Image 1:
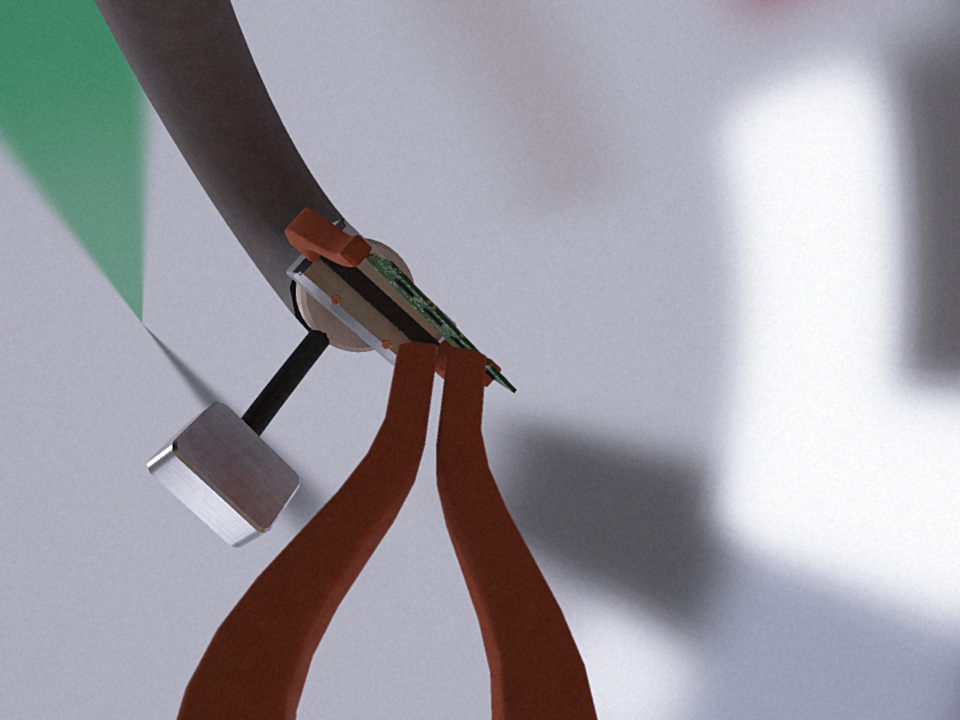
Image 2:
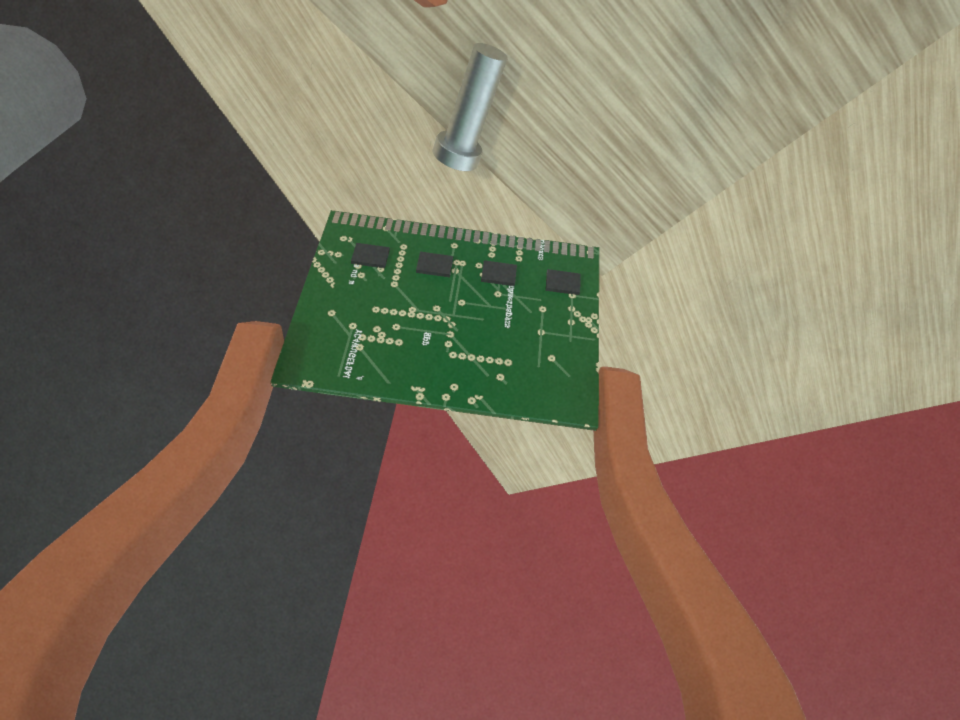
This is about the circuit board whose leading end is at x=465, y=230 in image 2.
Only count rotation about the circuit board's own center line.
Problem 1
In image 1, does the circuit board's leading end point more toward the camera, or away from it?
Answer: toward
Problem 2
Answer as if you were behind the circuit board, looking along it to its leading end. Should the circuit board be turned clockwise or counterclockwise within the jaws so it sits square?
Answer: clockwise
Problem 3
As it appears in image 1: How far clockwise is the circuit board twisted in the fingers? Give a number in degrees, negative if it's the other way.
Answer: 2
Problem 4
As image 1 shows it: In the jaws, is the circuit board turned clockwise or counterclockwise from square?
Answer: clockwise
